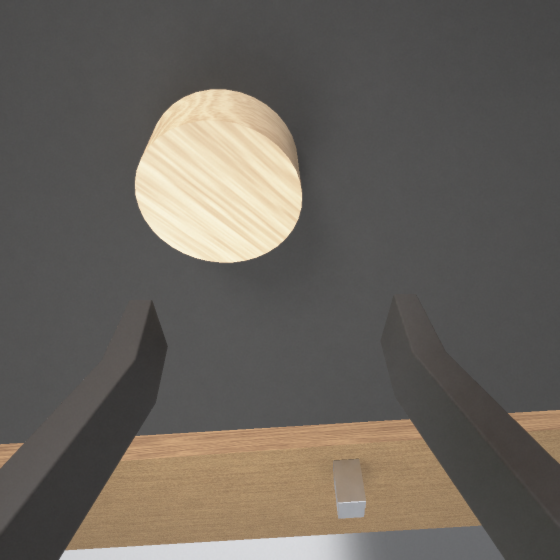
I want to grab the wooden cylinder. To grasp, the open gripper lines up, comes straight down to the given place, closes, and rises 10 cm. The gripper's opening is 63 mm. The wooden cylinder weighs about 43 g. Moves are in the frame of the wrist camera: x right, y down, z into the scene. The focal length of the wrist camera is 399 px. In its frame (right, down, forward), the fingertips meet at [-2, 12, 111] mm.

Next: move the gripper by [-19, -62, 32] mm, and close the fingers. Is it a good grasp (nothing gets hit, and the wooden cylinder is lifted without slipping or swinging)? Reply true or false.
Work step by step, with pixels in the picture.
Open fingertips: [134, 142] and [309, 139]
Their height above the table: 11 mm
Way in: clear.
The fingers overlap it by 15 mm from their tips.
Width at the pads: 57 mm
Once gripped, the pads press on it about 10° from head-on.
Weight: about 43 g
Center of mass: [222, 182], 16 mm horizontally from the middle of where it's gripped
The pads can hold that.
Answer: true

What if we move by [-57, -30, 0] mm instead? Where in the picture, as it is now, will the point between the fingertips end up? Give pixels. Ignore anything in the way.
[70, 215]

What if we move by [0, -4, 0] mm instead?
[274, 307]
